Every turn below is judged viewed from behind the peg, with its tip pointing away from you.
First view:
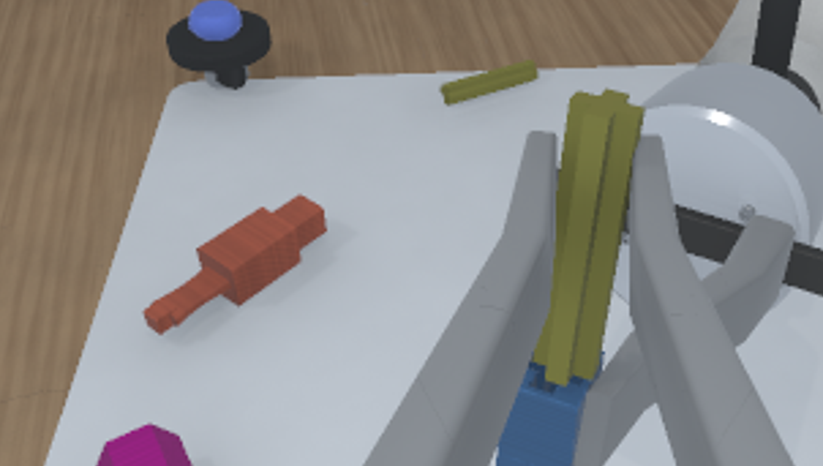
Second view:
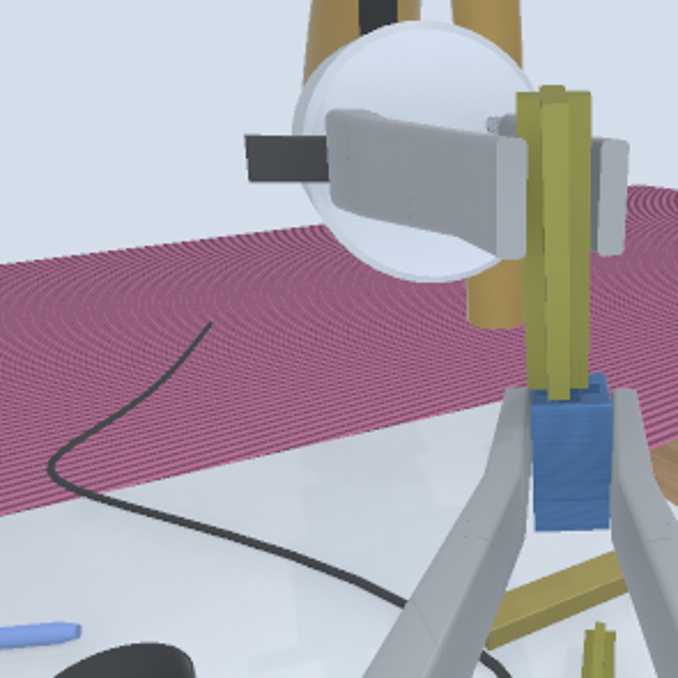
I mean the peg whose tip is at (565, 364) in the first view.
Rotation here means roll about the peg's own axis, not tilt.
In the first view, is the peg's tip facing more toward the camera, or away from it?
Away
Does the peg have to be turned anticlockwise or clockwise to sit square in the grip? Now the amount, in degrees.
16.4 degrees anticlockwise
